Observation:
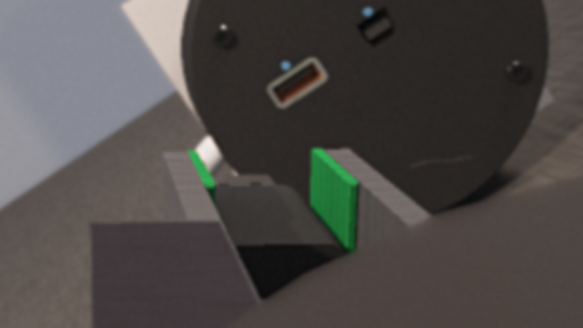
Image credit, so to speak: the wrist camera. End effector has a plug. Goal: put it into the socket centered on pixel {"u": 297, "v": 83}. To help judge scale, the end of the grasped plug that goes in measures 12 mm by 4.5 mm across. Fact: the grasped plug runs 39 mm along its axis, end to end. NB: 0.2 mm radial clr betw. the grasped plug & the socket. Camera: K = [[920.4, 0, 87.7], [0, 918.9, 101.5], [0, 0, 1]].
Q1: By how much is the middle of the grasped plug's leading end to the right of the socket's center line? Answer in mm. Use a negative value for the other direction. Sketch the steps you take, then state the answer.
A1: Tip at [233, 188], socket at [297, 83]
Gap along the axis ≈ 76.4 mm
Pushed straight in, it lands at [198, 126]
Its miss has a component of 97.9 px to the left
Scale that way ≈ 4.01 px/mm
Offset = 97.9 / 4.01 = 24.4 mm
Answer: -24.4
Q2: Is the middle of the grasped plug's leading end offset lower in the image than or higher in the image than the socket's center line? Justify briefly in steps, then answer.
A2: Tip at [233, 188], socket at [297, 83]
Gap along the axis ≈ 76.4 mm
Pushed straight in, it lands at [198, 126]
Its miss has a component of 44.2 px toward the bottom of the picture
Scale that way ≈ 3.95 px/mm
Offset = 44.2 / 3.95 = 11.2 mm
Answer: lower
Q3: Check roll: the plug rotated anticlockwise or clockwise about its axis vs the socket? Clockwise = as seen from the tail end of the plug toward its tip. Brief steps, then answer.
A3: Across its tip, its midline runs from [198, 188] to [268, 187]
Matched to the socket, that would run from [203, 207] to [263, 168]
So it's rolled about 34° clockwise
Answer: clockwise
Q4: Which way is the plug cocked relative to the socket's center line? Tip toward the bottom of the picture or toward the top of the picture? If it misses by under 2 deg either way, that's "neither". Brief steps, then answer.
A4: Tip at [233, 188]
30 mm back along its center line: [269, 247]
If it were straight, that would be at [258, 232]
The difference has a component of 15.5 px toward the bottom of the picture
At about 7.1 px/mm, that's 15.5 / 7.1 = 2.2 mm
Its tail end leans asin(2.2 / 30) = 4° that way, so its tip points toward the top of the picture
Answer: up
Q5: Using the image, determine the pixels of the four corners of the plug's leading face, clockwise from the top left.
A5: [198, 175], [269, 174], [268, 200], [198, 201]
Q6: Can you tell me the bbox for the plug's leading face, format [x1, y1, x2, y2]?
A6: [198, 174, 269, 201]
